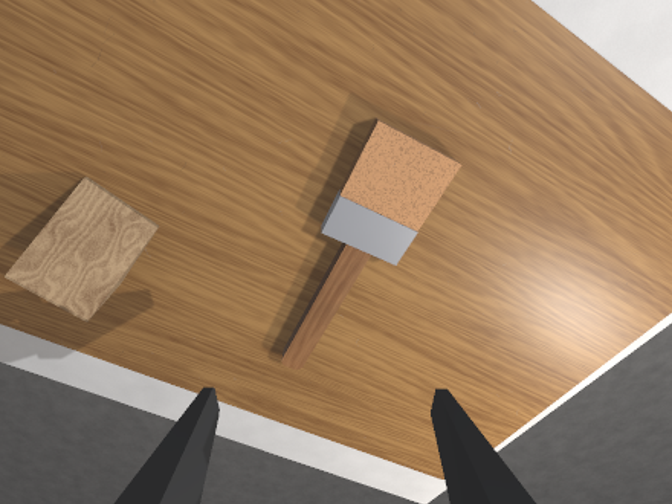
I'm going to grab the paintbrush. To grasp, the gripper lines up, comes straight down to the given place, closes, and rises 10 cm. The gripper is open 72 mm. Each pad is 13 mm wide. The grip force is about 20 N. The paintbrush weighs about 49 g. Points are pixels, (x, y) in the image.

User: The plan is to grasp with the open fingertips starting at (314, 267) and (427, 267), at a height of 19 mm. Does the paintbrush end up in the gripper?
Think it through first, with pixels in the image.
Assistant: Way in: clear.
Between the pads: nothing. They close 6 mm short of it.
Answer: No.
